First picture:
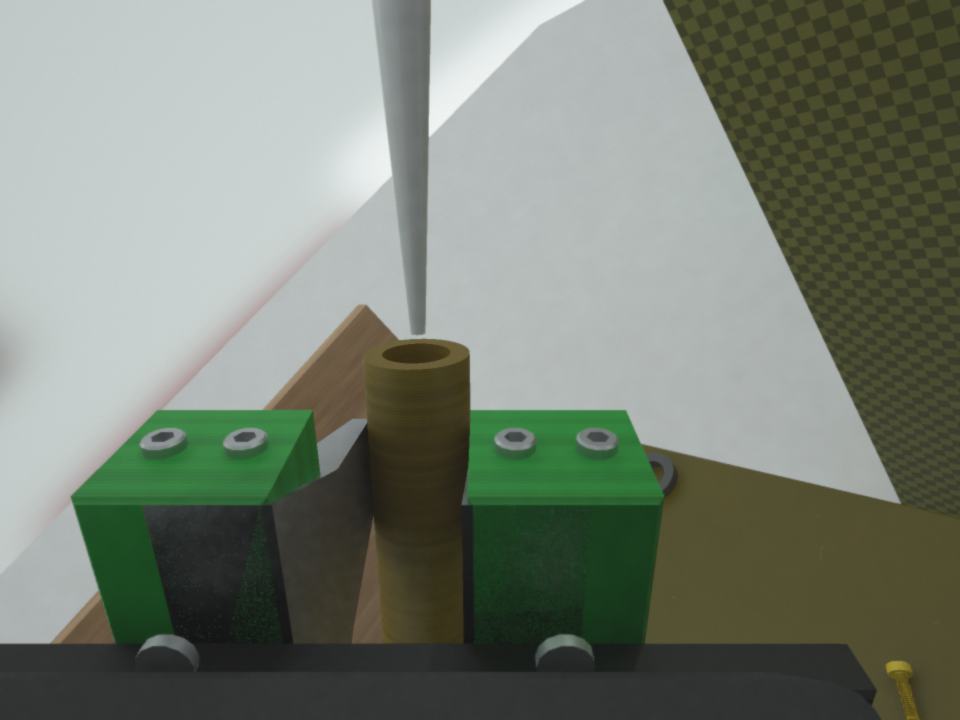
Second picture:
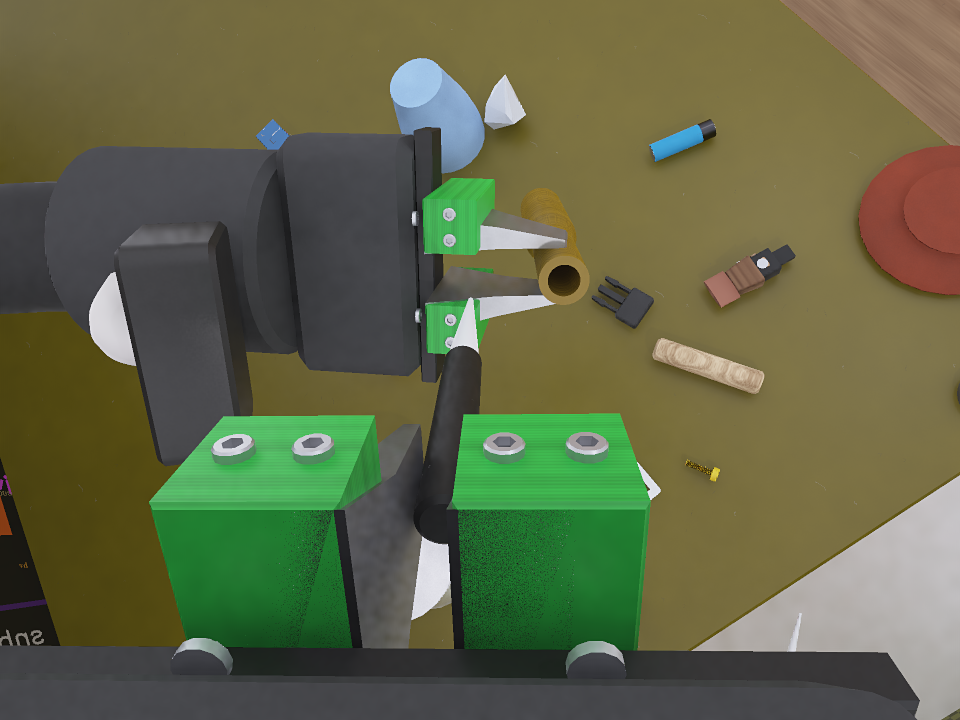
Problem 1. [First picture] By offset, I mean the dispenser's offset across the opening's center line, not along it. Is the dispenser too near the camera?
Yes
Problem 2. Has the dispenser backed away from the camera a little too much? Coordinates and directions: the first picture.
No
